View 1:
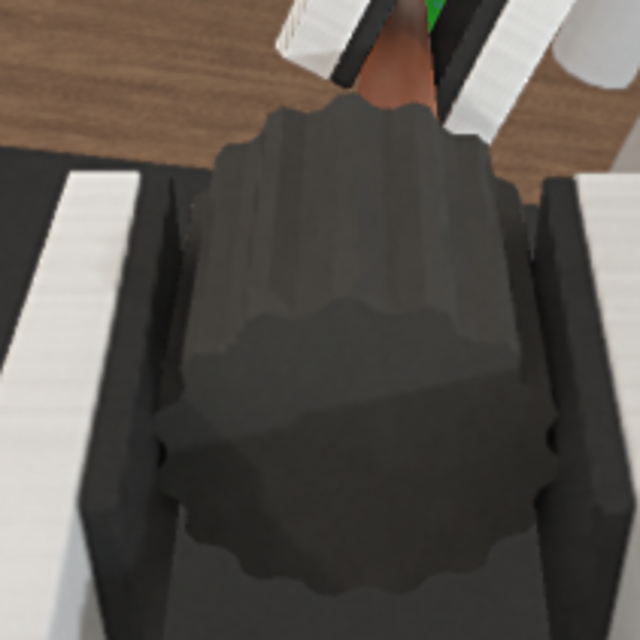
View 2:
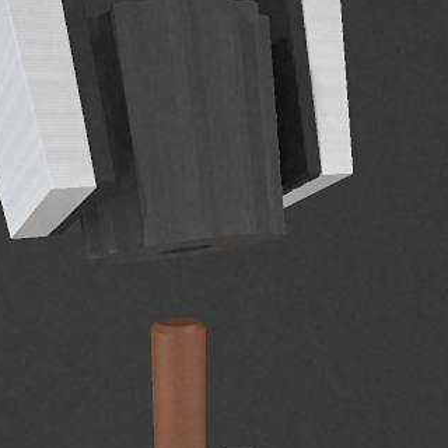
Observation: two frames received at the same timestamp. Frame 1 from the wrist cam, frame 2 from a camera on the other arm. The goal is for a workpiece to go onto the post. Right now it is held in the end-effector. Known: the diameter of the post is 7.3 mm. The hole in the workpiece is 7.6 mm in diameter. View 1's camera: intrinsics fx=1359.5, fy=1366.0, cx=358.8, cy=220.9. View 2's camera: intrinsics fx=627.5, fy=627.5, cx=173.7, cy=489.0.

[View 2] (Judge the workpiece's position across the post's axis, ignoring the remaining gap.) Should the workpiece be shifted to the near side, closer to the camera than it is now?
Yes
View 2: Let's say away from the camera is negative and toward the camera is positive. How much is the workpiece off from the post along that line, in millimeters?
-4.5 mm
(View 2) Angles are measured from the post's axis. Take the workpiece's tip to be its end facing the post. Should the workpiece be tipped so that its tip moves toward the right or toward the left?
Its tip should move toward the left.
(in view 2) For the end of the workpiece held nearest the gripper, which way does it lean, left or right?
left
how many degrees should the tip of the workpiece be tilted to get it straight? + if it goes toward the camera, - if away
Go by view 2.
-10°
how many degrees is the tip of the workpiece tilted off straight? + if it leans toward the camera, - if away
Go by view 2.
+10°
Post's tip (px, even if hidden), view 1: [397, 160]
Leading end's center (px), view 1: [357, 241]
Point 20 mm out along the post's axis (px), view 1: [397, 262]
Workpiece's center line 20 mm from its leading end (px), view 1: [356, 420]
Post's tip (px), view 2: [178, 322]
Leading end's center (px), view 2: [185, 249]
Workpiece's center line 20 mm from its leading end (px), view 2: [164, 77]
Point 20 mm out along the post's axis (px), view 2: [175, 149]
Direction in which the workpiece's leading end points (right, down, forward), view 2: [0.13, 0.95, 0.28]
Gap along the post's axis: 0.0085 m
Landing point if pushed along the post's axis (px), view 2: [185, 315]
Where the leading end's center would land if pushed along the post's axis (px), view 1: [359, 199]
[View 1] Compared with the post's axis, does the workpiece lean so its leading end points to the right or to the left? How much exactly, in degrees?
Left, 1°
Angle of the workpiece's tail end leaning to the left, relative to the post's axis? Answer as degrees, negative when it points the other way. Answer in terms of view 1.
-1
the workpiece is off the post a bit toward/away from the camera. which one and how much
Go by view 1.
away, 3.5 mm
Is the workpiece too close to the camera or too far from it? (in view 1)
Too far
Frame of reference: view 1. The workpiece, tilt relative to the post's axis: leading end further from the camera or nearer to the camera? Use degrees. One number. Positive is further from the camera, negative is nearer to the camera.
-12
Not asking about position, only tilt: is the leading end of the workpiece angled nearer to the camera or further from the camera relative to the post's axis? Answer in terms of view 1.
Nearer
